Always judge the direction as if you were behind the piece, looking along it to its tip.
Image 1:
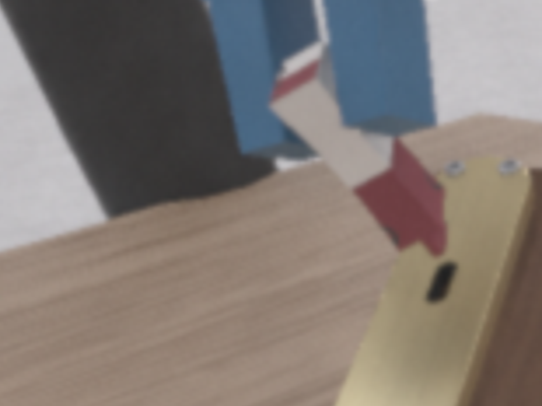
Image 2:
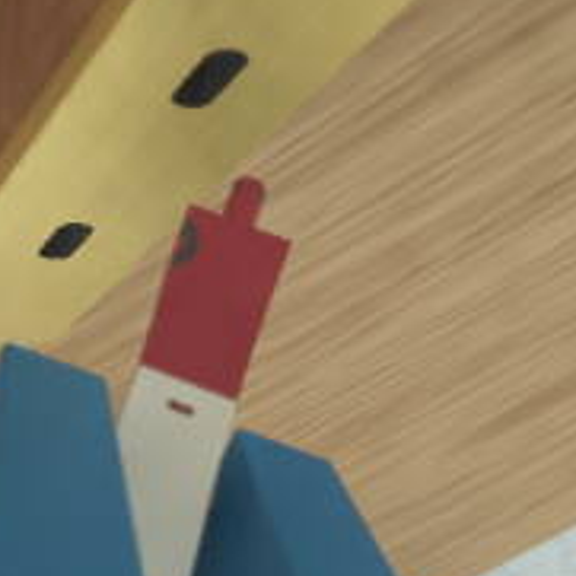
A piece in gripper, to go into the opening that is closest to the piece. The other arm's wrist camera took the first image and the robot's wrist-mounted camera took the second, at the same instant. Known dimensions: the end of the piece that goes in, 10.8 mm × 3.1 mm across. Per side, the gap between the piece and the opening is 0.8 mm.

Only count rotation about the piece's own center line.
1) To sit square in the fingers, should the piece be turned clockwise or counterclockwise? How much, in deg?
clockwise, 15 deg
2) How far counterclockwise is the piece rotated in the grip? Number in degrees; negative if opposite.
15
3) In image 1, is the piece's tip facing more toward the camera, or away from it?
away
